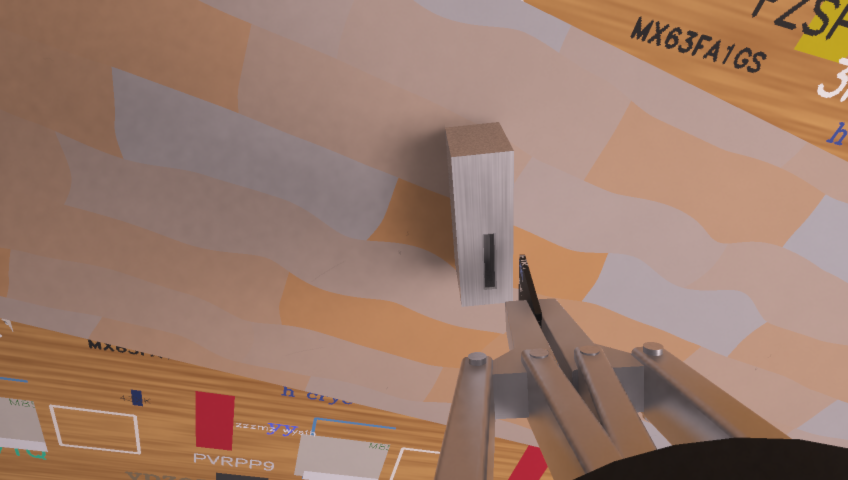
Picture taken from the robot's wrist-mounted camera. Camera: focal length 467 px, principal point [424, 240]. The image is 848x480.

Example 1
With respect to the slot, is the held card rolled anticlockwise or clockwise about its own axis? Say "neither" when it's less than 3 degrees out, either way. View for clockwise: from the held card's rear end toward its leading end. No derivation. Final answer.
neither
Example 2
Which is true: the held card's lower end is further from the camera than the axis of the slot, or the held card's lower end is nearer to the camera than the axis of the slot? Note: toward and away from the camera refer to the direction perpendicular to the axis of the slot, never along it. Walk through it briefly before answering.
Leading end at [521, 279], slot at [489, 262]
Gap along the axis ≈ 10.0 mm
Pushed straight in, it lands at [516, 264]
Its miss has a component of 9.1 px further from the camera
Scale that way ≈ 2.01 px/mm
Offset = 9.1 / 2.01 = 4.5 mm
Answer: Further
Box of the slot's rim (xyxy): [483, 234, 495, 288]
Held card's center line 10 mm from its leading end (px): [525, 296]
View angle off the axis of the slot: 37 degrees
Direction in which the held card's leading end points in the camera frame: [0.01, -0.55, 0.83]
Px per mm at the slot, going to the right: 2.5
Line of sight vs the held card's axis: 40 degrees
